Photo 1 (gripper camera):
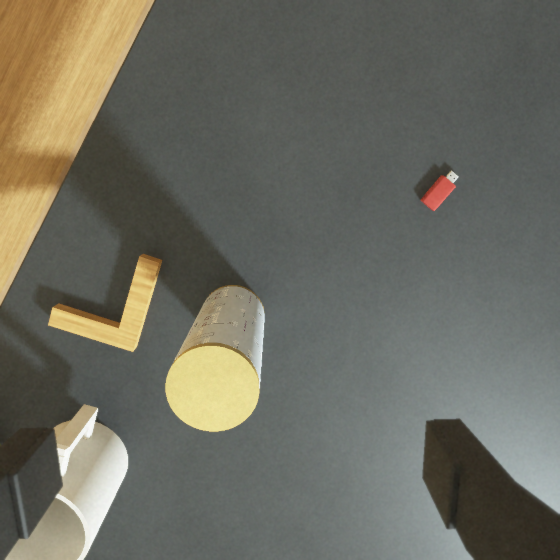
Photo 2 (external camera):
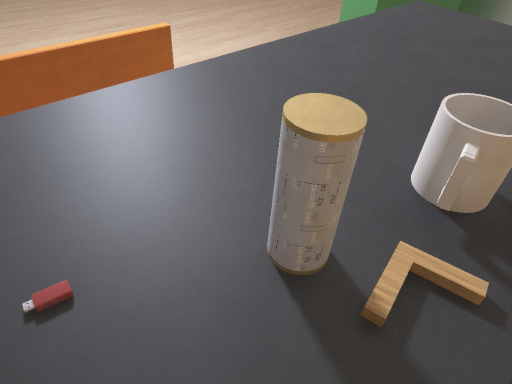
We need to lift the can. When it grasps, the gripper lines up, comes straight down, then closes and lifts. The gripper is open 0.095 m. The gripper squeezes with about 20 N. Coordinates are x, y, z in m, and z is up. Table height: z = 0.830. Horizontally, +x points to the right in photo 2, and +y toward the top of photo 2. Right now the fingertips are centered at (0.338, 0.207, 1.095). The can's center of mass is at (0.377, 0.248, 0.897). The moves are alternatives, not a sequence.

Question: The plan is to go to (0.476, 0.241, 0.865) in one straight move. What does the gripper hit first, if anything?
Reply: The can

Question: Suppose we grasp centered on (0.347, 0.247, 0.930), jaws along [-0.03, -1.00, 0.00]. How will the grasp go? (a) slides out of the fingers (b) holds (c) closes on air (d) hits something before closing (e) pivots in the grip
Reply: a

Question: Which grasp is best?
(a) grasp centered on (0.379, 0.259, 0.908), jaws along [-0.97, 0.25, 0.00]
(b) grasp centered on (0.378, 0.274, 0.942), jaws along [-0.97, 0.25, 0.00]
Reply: (a)
